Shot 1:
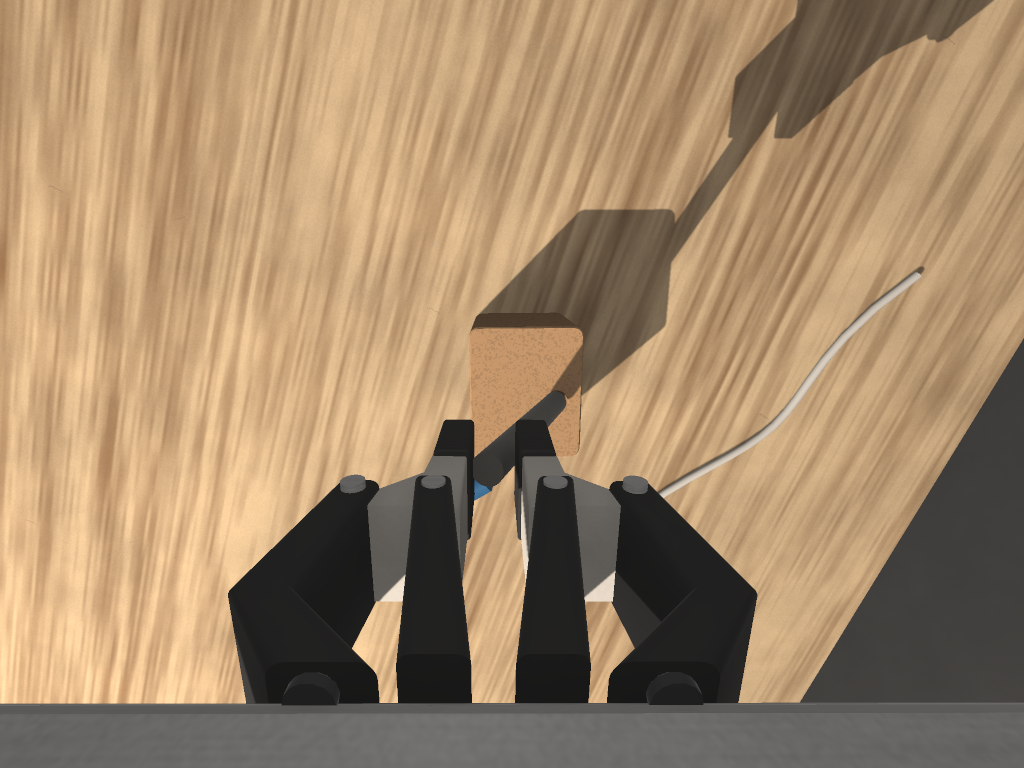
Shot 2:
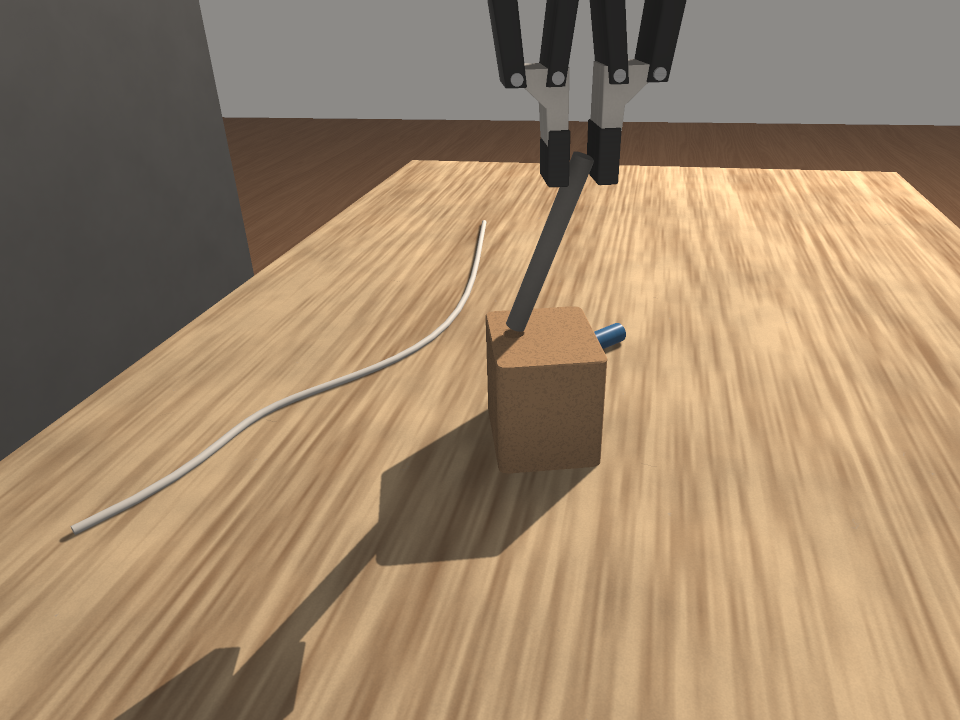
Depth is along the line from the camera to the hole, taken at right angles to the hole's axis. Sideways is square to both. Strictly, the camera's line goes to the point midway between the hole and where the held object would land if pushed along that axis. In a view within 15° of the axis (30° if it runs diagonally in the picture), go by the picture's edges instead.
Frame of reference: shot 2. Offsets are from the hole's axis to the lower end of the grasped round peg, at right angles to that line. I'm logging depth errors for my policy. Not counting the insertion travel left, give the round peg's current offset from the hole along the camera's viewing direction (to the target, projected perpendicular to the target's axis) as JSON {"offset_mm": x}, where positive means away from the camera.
{"offset_mm": -0.9}
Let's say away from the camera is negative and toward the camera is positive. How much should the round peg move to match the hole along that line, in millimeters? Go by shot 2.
-0.9 mm
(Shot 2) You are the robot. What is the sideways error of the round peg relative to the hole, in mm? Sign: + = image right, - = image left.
+1.0 mm
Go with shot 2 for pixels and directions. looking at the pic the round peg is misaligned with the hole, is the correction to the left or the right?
to the left
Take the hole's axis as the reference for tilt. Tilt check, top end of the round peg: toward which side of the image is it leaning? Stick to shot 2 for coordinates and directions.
Right
